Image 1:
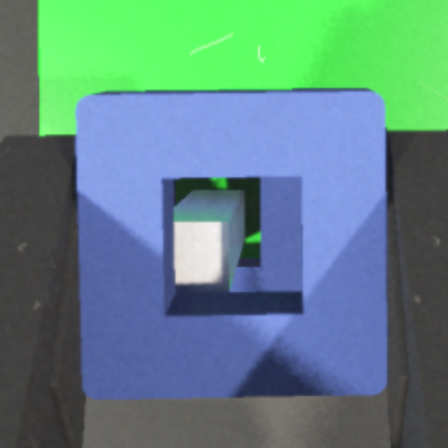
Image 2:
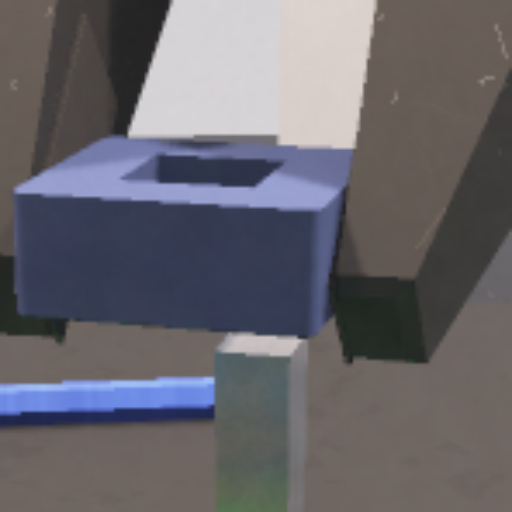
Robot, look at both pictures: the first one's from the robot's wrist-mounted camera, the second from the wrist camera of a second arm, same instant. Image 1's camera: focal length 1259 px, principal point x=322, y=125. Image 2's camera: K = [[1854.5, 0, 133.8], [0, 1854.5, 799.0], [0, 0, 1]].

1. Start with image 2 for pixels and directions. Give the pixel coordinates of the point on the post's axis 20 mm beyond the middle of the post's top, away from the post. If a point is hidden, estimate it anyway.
x=262, y=135
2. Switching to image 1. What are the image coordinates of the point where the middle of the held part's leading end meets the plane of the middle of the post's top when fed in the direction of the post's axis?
x=240, y=223
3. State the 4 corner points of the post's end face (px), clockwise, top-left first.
x=157, y=222, x=228, y=222, x=229, y=293, x=157, y=293
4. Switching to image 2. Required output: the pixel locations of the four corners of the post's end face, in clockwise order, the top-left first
x=234, y=327, x=307, y=332, x=289, y=356, x=214, y=351
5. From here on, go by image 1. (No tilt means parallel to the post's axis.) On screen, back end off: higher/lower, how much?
Lower, 3°
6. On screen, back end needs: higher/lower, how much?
Higher, 3°
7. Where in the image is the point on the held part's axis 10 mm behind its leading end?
x=233, y=244
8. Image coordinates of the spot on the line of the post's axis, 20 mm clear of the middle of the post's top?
x=177, y=283
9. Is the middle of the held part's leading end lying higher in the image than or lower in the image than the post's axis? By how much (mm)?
Higher, 3.7 mm
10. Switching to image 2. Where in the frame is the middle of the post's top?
x=261, y=341
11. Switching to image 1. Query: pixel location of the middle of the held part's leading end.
x=238, y=228
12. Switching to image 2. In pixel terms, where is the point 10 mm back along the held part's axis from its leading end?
x=203, y=184
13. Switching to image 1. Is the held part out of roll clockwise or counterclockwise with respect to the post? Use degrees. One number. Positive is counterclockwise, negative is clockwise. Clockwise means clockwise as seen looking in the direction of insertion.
1
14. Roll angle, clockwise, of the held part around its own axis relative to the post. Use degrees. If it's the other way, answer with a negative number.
-1
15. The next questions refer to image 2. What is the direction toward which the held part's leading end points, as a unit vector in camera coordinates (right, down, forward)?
[0.01, 0.87, 0.49]
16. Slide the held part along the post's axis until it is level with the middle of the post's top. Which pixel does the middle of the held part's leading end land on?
x=203, y=350
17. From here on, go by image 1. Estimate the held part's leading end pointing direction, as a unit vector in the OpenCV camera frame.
[-0.02, -0.06, 1.00]
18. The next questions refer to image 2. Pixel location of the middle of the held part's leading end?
x=202, y=289
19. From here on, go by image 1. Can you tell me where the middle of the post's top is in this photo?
x=193, y=258
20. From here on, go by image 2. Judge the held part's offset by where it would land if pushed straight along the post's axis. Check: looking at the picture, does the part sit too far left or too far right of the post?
Too far left
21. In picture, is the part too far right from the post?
No
